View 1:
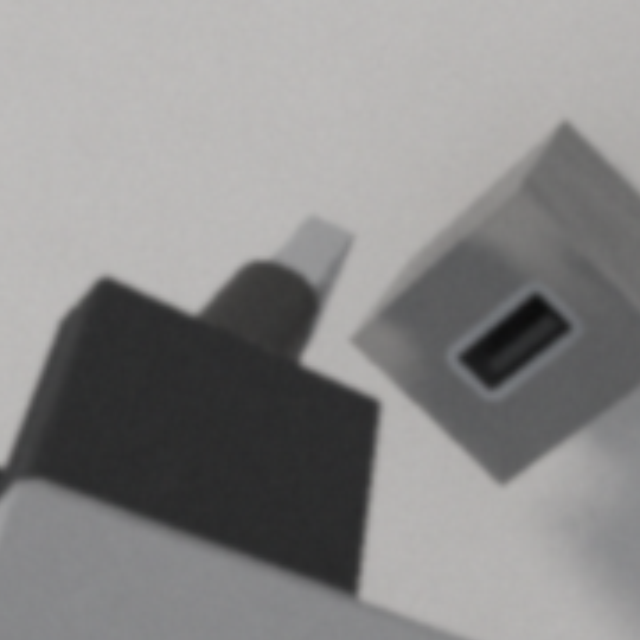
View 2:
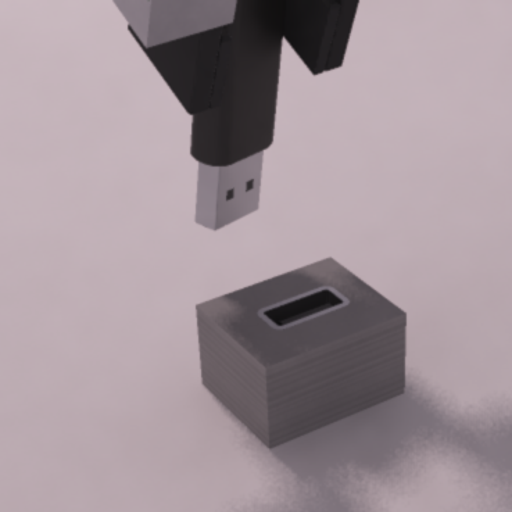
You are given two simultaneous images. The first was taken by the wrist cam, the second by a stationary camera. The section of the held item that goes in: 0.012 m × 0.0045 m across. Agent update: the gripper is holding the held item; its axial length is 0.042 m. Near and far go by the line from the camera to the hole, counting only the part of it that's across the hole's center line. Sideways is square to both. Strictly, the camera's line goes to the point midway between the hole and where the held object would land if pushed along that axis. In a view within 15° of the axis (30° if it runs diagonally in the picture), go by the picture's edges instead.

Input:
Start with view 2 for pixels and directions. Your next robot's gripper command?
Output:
Tilt the held item's tail end 7° left and 3° toward the camera, pivoting on its leading end. Turn it 21° clockwise, as seen from its tail end. Move the held item 12.0 mm right and 14.6 mm toward the camera. Then slide it straight in.
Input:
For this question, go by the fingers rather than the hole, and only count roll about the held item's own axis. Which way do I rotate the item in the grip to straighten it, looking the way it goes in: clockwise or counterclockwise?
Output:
clockwise
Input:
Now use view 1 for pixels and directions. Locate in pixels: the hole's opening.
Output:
(513, 342)
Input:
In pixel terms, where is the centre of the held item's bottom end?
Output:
(312, 277)
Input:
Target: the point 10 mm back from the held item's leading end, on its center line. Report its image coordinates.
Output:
(268, 333)
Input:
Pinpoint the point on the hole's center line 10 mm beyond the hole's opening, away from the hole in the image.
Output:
(478, 406)
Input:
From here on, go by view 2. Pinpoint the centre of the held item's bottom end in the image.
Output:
(226, 216)
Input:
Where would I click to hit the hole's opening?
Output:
(303, 307)
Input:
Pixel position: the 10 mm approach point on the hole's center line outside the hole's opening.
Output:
(302, 254)
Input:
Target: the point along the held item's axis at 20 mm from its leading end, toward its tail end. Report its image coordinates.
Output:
(235, 103)
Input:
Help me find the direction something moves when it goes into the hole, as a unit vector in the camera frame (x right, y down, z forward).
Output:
[0.03, 0.82, 0.58]
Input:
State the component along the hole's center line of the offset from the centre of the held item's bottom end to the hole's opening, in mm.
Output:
9.5
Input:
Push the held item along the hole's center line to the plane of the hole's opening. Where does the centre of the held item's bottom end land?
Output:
(230, 265)
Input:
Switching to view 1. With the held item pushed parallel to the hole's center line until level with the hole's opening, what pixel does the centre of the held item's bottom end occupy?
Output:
(357, 225)
